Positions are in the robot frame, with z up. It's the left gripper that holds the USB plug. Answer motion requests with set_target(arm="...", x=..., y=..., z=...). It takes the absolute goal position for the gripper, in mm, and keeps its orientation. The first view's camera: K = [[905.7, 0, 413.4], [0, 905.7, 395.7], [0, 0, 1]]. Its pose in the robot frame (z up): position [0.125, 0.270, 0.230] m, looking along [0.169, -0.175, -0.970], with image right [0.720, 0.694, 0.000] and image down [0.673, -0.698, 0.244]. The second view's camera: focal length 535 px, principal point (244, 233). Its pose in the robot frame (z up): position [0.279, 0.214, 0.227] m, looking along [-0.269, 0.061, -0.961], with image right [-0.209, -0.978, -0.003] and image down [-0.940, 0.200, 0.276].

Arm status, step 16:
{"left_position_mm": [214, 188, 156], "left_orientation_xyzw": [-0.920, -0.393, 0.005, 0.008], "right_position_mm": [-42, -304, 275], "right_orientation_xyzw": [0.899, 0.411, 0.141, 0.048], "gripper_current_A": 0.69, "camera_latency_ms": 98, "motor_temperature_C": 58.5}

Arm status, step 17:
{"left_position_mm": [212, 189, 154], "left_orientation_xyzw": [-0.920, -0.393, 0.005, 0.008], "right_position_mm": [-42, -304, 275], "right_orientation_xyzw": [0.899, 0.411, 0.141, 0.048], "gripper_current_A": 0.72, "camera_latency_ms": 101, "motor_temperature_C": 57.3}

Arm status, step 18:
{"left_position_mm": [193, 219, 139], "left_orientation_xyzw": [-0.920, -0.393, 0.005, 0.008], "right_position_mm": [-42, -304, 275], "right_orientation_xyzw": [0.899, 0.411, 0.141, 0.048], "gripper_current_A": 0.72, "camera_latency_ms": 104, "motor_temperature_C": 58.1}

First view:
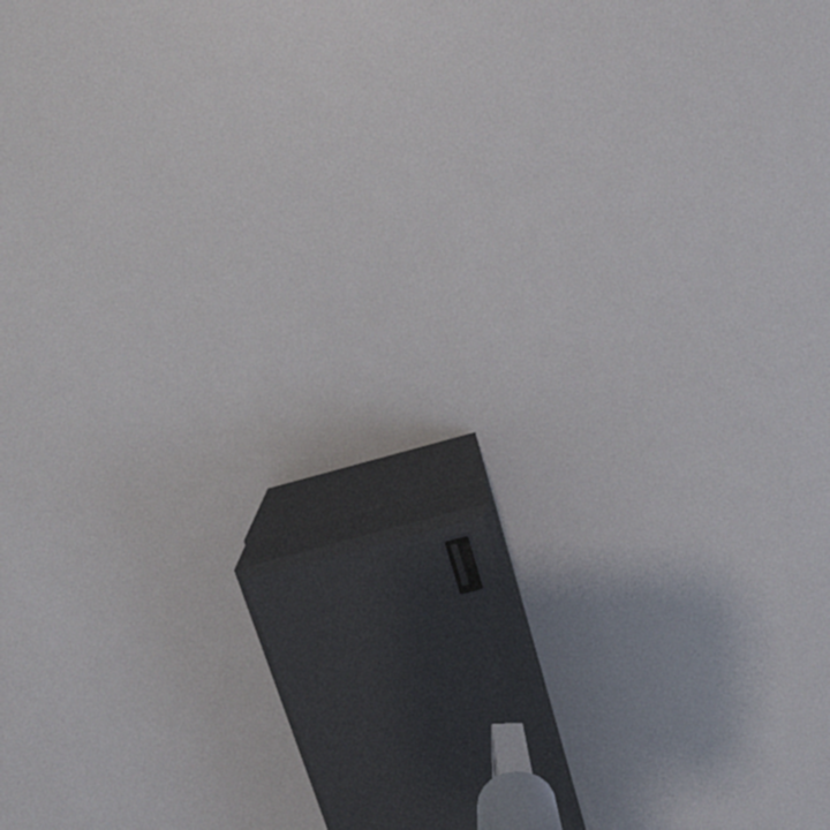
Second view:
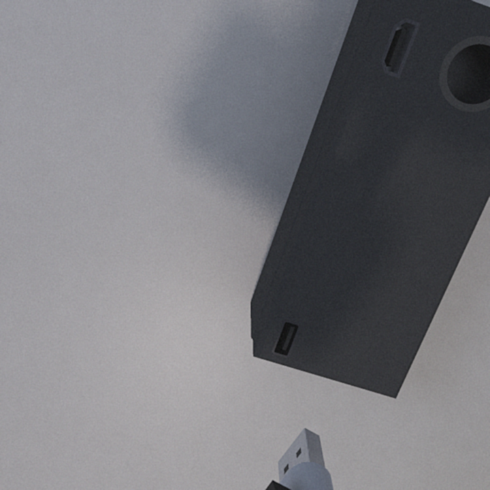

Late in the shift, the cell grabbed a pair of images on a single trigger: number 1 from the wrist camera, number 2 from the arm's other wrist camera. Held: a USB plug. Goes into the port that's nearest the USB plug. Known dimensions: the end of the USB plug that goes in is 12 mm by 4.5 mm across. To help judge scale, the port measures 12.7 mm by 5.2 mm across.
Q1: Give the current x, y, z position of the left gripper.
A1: [193, 219, 139]
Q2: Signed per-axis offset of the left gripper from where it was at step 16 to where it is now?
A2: [-21, 31, -17]
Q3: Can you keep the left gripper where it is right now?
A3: set_target(arm="left", x=193, y=219, z=139)
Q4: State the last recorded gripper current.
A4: 0.72 A
